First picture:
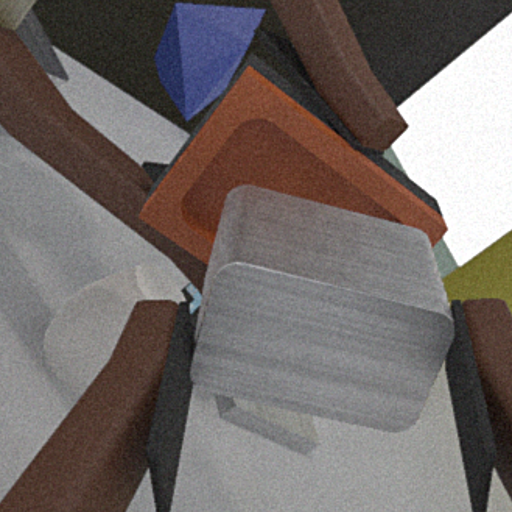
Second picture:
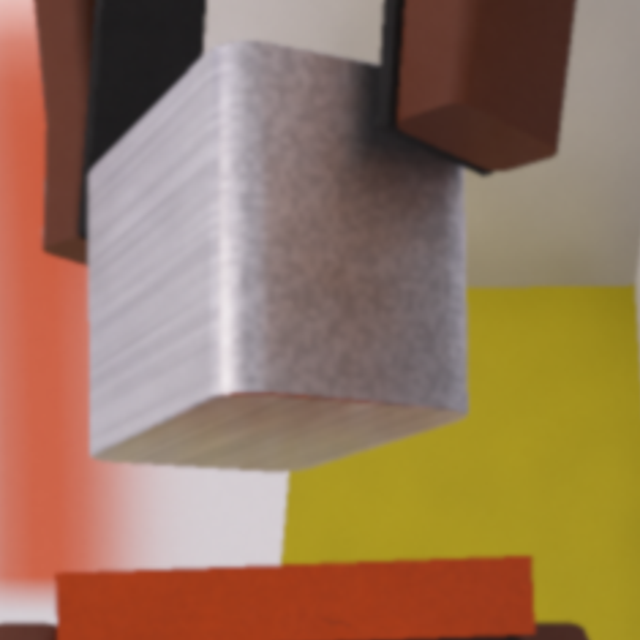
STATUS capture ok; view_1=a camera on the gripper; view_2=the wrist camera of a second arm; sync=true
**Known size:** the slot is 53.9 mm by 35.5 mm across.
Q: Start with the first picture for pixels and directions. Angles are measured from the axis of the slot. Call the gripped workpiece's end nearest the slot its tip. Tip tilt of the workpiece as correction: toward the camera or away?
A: As correction, the tip should be tilted 2.9° away from the camera.
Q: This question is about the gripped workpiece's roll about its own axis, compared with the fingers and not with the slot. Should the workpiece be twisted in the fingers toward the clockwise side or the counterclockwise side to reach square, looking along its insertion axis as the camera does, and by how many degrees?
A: the counterclockwise side, 16.8 degrees
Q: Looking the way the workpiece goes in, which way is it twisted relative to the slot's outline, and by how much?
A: Counterclockwise, 22.2°
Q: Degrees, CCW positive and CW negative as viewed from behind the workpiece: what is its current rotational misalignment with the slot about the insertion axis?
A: 22.2°
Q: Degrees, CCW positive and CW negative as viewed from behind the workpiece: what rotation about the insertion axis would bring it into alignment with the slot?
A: -22.2°
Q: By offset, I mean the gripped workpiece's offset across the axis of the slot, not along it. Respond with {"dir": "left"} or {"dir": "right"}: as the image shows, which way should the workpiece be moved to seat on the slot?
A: {"dir": "left"}
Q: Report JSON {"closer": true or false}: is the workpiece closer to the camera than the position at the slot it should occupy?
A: {"closer": false}
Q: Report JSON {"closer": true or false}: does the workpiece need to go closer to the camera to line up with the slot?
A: {"closer": true}
